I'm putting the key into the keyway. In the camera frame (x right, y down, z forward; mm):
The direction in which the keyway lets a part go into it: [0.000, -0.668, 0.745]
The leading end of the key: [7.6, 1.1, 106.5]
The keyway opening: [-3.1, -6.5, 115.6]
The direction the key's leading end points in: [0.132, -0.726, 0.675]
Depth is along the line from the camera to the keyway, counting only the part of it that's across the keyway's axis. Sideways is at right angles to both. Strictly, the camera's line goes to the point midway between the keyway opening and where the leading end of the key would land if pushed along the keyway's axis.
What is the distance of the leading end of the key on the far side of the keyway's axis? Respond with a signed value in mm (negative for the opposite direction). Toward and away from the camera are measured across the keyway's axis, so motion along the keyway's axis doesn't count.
0.0
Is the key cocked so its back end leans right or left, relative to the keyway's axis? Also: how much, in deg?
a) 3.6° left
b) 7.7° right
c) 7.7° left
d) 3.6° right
c
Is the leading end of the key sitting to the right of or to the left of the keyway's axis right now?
right
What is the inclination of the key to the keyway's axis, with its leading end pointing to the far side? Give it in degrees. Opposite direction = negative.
-5.0
